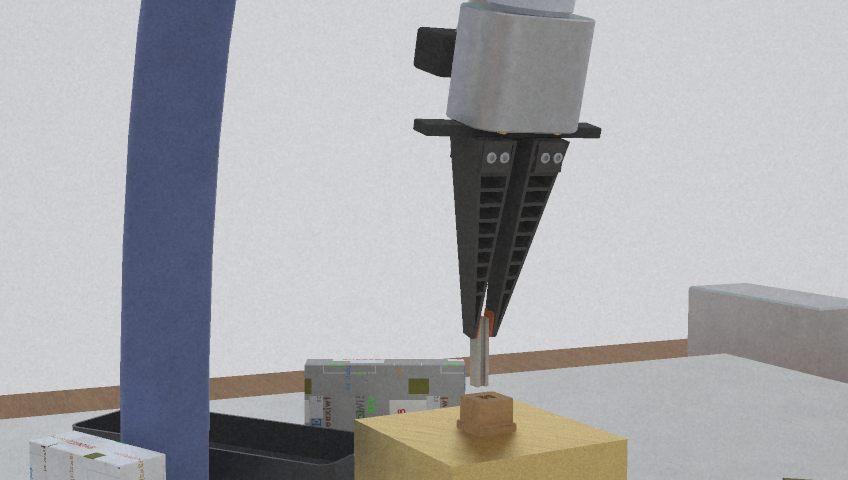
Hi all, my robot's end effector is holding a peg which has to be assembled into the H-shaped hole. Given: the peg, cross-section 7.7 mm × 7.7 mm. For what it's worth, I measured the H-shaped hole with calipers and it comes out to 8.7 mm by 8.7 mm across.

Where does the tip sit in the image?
[479, 385]
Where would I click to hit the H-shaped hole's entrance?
[486, 396]
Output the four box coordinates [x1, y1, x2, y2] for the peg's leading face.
[470, 383, 487, 387]
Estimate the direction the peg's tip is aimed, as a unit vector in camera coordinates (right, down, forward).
[0.00, 1.00, 0.08]
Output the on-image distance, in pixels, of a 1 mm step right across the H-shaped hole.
1.8
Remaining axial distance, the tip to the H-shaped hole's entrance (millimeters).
7.0 mm
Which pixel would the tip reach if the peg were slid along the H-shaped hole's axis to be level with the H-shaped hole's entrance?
[479, 397]
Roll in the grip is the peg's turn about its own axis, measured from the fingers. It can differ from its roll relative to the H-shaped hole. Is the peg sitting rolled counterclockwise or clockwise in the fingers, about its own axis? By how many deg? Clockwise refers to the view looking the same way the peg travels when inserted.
Can't tell exactly from this view: somewhere between 28° clockwise and 7° counterclockwise. A closer look or another angle would help.
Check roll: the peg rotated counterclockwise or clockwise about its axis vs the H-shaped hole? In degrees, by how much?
Can't tell exactly from this view: somewhere between 13° clockwise and 21° counterclockwise. I'd look again from closer, or from another side.
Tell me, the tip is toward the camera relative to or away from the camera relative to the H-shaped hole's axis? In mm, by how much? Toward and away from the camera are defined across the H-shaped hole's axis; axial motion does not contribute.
Can't tell exactly from this view: somewhere between 8.0 mm toward and 4.0 mm away. A closer look or another angle would help.
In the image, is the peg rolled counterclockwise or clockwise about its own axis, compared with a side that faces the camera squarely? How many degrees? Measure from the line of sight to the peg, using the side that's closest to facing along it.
Unclear from this view: probably between 14° counterclockwise and 48° counterclockwise. I'd look again from closer, or from another side.
